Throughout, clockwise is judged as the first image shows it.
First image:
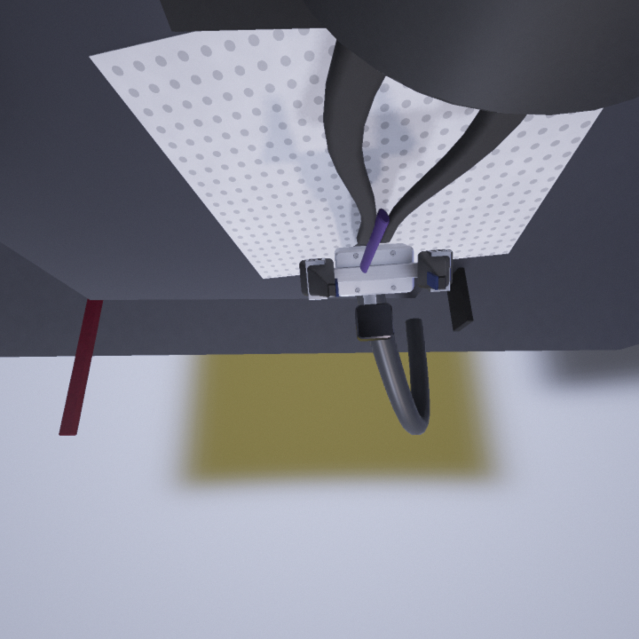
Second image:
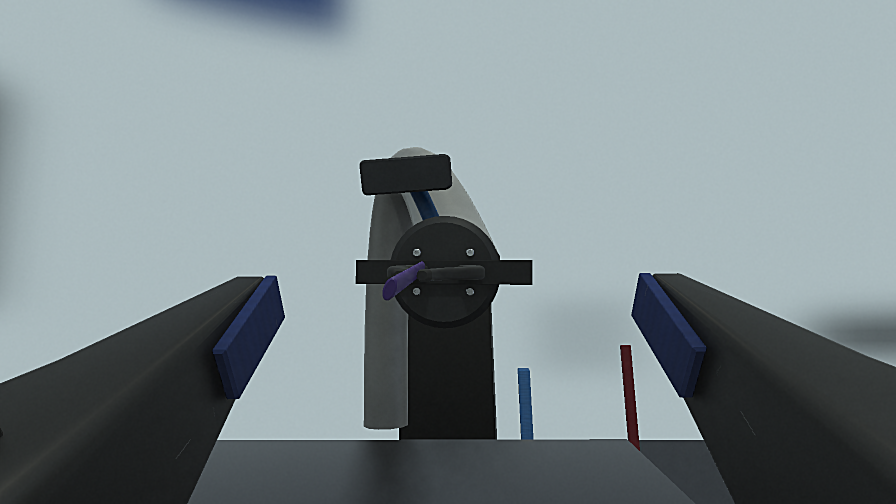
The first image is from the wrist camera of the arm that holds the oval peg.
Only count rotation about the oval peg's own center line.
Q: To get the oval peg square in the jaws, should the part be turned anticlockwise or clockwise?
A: clockwise
